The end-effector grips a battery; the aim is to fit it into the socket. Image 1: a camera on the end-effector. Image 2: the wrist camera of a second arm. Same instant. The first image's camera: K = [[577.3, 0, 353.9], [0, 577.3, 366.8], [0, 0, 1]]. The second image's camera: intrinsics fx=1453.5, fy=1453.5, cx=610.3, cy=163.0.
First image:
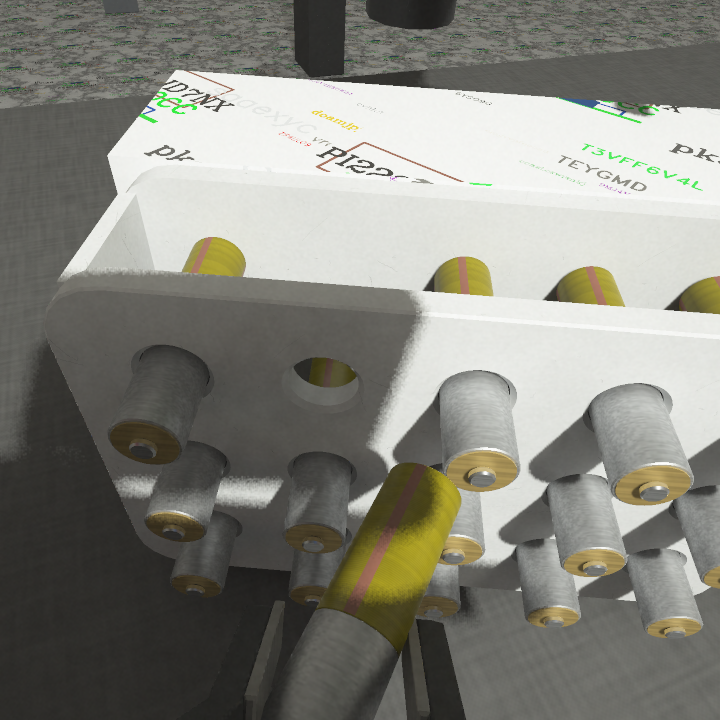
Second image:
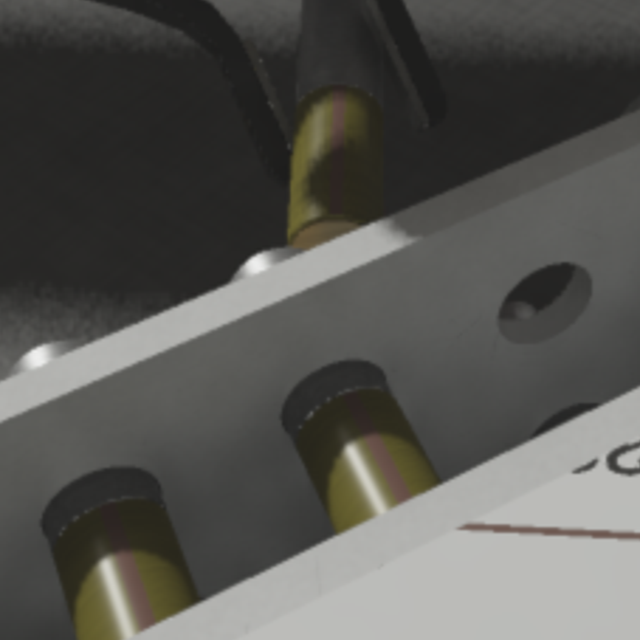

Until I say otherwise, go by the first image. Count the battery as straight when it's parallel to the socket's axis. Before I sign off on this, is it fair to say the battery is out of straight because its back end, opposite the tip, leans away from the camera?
No

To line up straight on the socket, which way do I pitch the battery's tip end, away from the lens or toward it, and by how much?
Toward the lens, 2°

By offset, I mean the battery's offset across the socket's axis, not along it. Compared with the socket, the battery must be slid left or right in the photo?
Left

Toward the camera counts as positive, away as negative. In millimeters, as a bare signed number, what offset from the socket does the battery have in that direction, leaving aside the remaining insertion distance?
-2

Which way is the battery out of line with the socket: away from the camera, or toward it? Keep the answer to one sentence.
It is out of line away from the camera.

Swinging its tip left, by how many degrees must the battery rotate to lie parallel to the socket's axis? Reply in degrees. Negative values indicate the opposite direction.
22
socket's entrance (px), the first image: (322,386)
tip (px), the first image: (425,487)
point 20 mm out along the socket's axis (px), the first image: (306,500)
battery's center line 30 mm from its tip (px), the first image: (320,709)
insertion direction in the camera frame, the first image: [0.07, -0.71, 0.70]
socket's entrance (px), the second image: (525,274)
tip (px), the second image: (336,250)
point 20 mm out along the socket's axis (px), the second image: (448,164)
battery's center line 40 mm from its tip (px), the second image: (341,23)
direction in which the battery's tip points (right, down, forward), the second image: [0.12, 0.69, -0.71]
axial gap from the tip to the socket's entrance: 0.016 m
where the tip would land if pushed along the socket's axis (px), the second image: (389,345)
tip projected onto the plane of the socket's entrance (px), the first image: (423,400)
